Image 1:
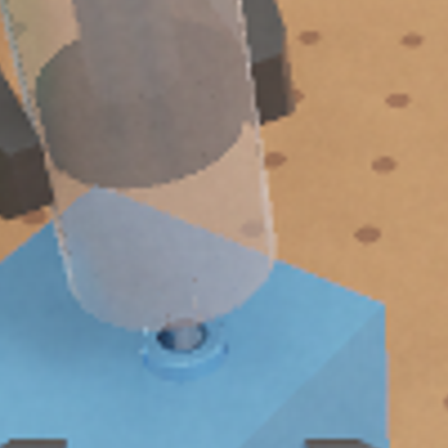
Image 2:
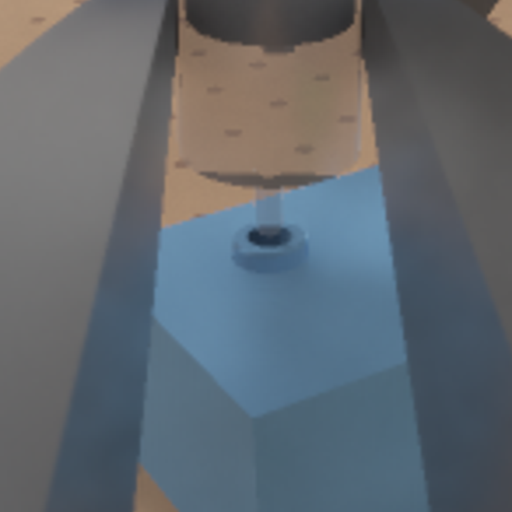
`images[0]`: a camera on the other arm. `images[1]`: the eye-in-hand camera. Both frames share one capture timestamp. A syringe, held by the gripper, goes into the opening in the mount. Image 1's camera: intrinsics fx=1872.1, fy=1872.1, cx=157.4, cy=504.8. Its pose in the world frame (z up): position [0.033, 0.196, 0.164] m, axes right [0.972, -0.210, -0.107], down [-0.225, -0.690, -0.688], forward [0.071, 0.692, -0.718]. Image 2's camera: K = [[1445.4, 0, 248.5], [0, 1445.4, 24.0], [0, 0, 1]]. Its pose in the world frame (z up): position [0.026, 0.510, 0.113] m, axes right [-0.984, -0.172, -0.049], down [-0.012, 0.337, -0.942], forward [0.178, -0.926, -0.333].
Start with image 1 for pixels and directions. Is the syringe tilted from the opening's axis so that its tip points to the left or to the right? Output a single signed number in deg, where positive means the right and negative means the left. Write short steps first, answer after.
Tip at (187, 340)
30 mm back along its center line: (142, 114)
If it were straight, that would be at (158, 111)
The difference has a component of 15.7 px to the left
At about 10.14 px/mm, that's 15.7 / 10.14 = 1.5 mm
Its tail end leans asin(1.5 / 30) = 3° that way, so its tip points to the right
Answer: 3
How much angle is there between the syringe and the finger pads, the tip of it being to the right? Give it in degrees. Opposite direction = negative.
0
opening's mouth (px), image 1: (182, 335)
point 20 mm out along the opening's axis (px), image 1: (163, 189)
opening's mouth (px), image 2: (269, 236)
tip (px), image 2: (268, 229)
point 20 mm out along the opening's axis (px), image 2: (262, 86)
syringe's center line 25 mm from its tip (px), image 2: (269, 43)
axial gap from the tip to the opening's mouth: 0.2 mm
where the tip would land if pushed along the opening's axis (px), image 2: (268, 231)
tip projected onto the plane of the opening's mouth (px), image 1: (187, 341)
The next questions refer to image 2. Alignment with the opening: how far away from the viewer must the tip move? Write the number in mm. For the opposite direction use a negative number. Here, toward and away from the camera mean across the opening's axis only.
-1.2
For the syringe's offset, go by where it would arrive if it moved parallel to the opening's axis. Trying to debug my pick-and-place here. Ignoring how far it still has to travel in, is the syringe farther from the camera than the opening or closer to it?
Farther
